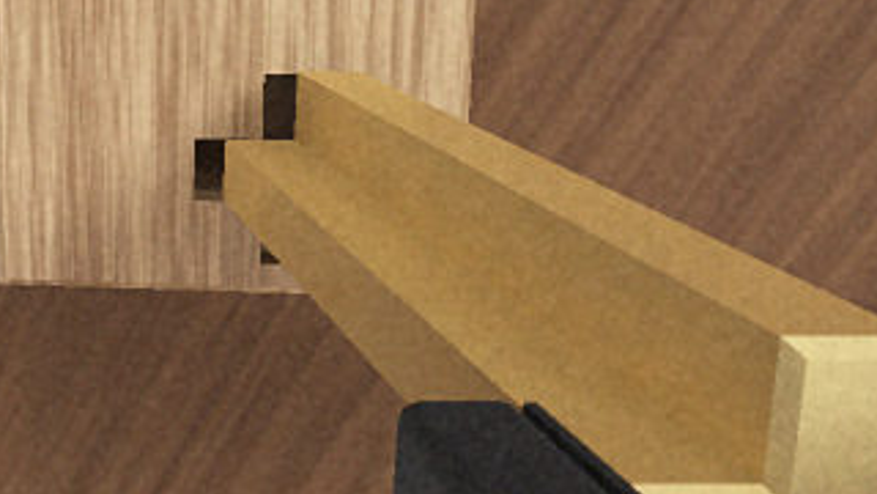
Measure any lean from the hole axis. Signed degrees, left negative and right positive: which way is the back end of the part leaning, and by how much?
+11°

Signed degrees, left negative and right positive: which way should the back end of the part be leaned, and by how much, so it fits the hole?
-11°

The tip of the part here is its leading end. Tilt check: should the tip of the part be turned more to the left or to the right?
right

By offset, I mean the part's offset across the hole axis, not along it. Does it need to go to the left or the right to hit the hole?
left

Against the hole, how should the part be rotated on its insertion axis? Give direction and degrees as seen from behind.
Anticlockwise 2°

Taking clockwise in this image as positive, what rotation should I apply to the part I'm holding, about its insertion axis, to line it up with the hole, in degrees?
-2°
